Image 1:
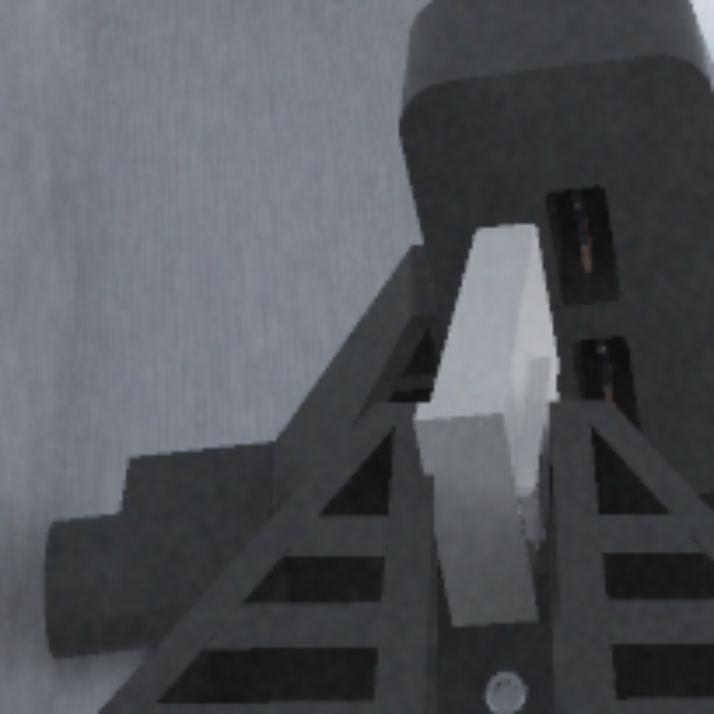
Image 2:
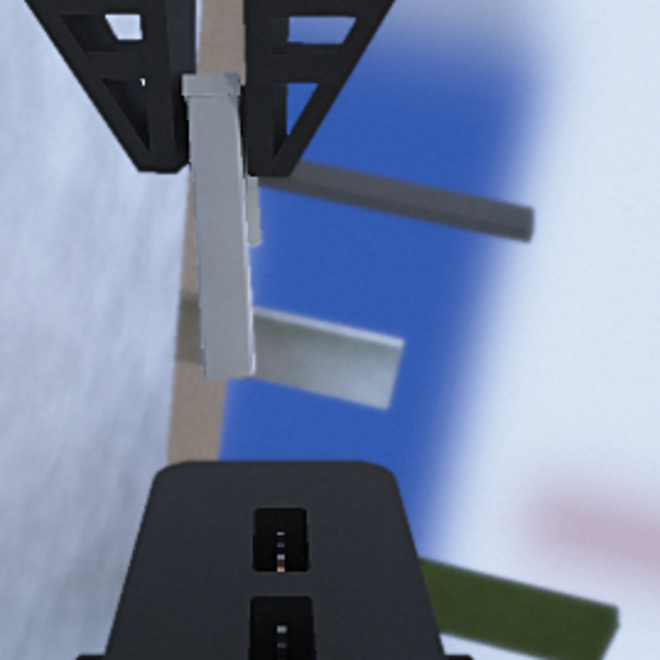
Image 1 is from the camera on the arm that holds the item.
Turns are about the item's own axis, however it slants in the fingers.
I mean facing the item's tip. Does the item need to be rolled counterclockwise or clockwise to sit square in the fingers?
counterclockwise

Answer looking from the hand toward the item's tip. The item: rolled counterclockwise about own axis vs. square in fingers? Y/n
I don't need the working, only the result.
yes
